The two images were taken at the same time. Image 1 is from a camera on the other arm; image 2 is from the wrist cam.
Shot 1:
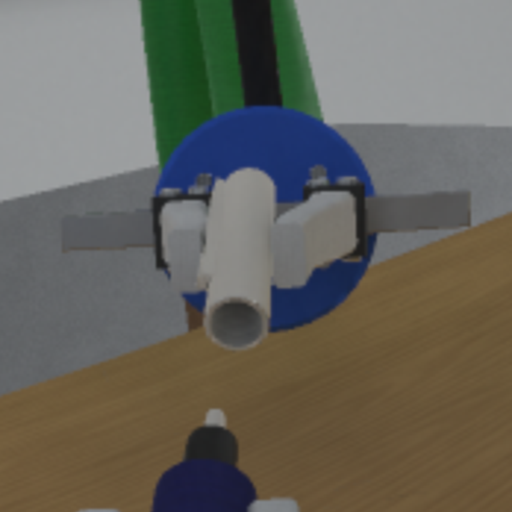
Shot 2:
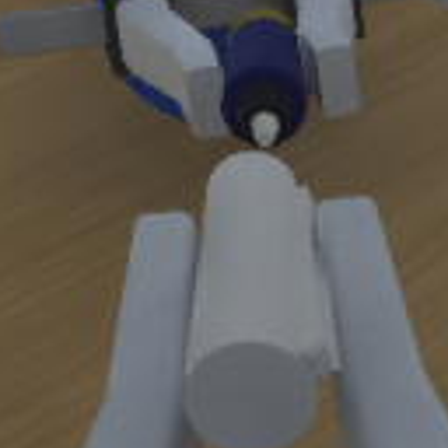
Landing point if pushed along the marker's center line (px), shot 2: (252, 136)
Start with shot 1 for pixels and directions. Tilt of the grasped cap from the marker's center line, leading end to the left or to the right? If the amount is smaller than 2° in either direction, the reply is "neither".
neither
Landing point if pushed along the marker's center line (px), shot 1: (227, 411)
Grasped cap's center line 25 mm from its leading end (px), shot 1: (242, 258)
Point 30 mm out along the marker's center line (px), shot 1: (227, 317)
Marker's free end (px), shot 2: (265, 139)
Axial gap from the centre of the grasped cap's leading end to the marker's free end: 26 mm
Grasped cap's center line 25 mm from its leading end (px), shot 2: (251, 264)
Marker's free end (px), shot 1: (215, 414)
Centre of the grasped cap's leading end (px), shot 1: (236, 324)
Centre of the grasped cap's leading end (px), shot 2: (251, 192)
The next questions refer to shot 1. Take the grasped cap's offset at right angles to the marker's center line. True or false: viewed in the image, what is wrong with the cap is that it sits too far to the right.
True
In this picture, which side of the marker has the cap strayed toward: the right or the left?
It has strayed toward the right.
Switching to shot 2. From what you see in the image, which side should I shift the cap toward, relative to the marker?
The right
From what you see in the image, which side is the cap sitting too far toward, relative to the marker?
The left
